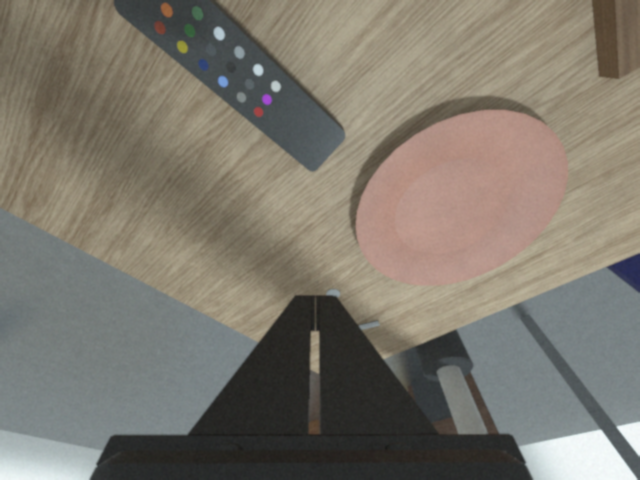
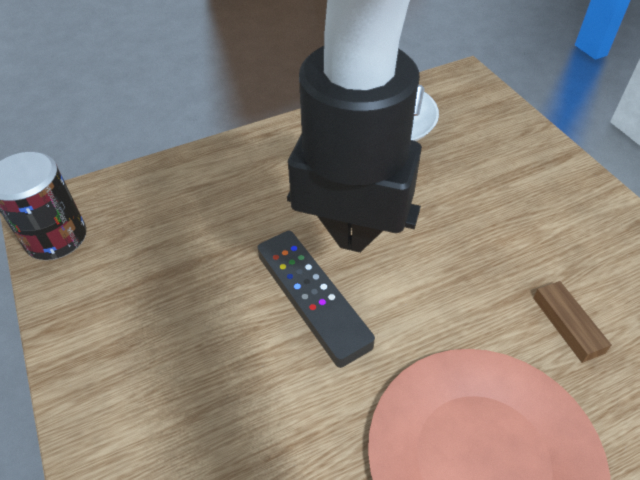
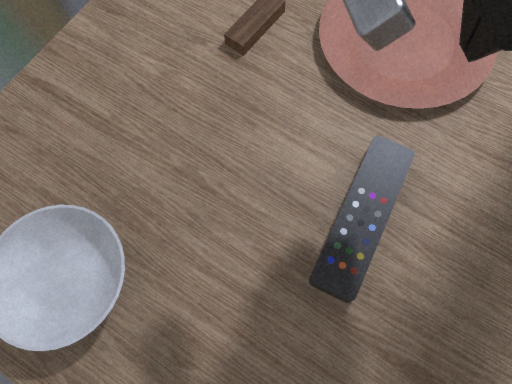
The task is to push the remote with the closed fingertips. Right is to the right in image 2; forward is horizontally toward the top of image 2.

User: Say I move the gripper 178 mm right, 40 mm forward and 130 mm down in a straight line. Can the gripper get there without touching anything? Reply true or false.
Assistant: true
